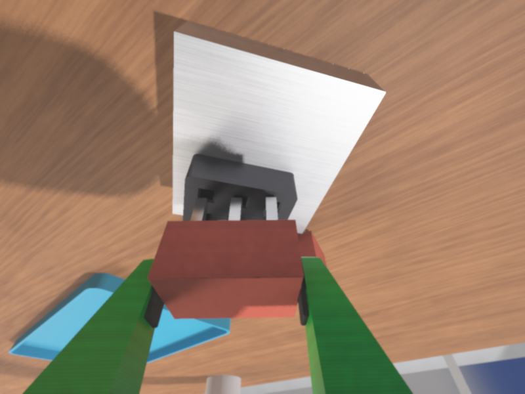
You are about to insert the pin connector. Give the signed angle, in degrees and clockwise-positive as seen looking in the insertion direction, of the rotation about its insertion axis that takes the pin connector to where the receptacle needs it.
+15°
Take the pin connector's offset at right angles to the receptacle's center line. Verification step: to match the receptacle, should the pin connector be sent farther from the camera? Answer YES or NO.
YES
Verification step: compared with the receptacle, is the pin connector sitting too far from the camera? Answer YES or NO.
NO
